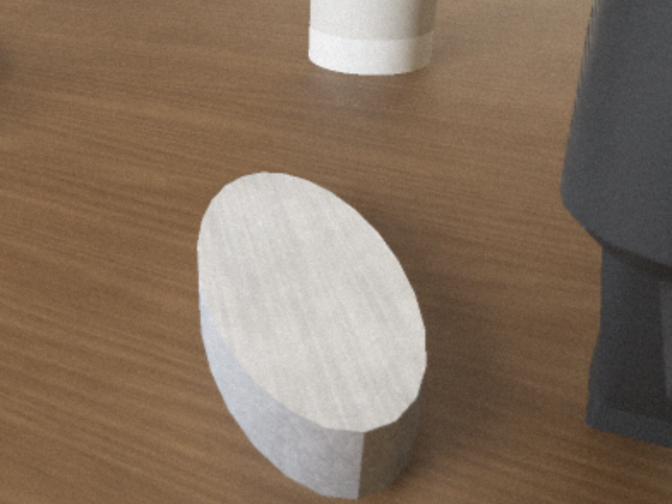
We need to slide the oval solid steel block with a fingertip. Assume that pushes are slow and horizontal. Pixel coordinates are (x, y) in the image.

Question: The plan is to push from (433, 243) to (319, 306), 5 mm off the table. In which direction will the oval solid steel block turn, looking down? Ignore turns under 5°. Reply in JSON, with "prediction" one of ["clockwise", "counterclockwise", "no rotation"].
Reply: {"prediction": "no rotation"}
